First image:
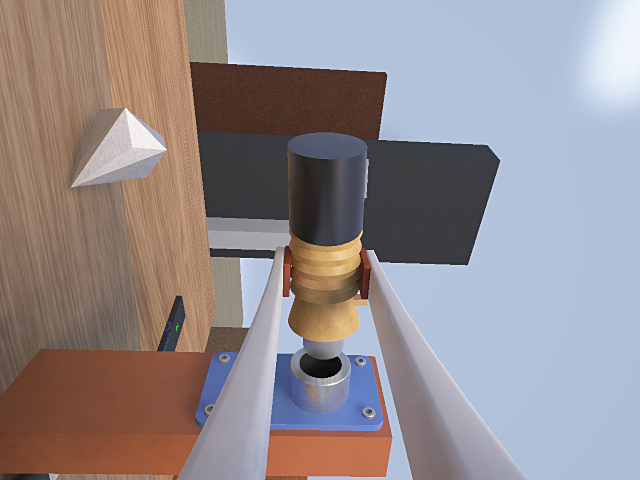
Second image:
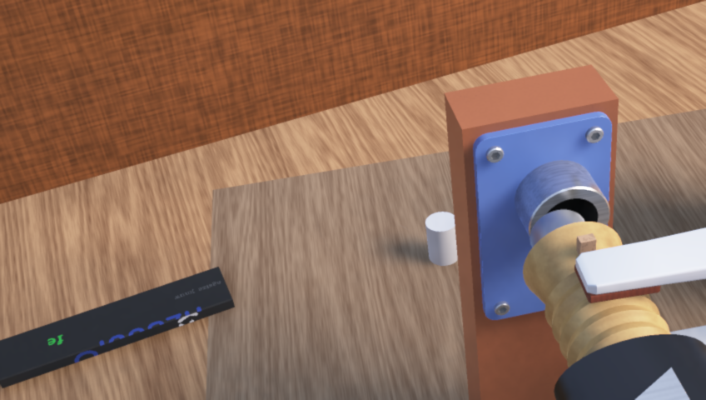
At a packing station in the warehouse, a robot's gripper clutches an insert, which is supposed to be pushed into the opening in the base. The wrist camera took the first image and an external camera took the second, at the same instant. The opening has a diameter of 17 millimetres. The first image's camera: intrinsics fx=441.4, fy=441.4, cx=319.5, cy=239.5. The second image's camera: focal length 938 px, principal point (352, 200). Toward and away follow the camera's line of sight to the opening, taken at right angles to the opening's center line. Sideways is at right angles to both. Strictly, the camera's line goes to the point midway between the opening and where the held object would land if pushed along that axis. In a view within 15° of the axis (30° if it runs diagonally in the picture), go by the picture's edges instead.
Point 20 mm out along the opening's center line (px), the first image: (323, 321)
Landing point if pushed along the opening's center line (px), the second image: (552, 222)
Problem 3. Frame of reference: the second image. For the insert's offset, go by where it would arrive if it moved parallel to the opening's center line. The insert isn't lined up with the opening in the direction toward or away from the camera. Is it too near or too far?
Too near
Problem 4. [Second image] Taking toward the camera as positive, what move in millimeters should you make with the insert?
-3.1 mm
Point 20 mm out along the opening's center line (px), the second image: (594, 265)
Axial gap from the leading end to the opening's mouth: 4.0 mm
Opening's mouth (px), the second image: (569, 222)
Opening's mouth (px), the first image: (320, 363)
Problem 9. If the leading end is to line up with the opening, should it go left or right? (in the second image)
Right
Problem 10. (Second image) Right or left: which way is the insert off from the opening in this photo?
It's off to the left.
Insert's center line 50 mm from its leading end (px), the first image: (325, 234)
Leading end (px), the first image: (323, 346)
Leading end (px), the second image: (556, 231)
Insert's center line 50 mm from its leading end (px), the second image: (624, 360)
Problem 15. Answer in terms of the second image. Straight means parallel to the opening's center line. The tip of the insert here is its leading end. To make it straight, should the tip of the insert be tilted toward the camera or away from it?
The tip should be tilted 2° away from the camera.
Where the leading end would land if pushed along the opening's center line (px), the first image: (322, 354)
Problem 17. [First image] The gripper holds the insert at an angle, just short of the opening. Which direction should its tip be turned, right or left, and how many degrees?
Left, 2 degrees
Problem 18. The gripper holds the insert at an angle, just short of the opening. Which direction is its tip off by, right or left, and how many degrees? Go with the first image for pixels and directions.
Right, 2 degrees
